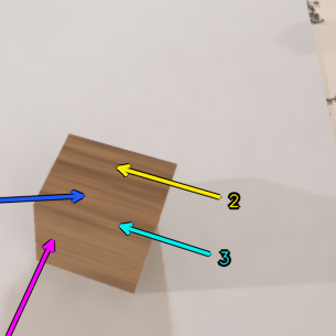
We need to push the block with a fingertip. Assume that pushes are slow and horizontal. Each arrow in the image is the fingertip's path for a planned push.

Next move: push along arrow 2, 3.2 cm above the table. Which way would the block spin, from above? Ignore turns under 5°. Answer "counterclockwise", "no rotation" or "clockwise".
counterclockwise
